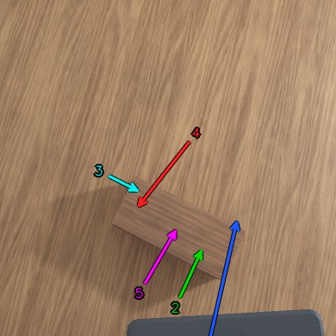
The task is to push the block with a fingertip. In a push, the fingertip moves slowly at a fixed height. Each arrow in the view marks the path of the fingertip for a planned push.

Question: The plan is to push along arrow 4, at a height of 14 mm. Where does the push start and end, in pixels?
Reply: From (188, 142) to (139, 205)

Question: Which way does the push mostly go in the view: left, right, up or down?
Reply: down

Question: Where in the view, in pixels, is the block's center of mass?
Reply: (176, 228)

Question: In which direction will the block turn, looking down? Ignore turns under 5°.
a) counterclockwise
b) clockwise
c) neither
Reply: a
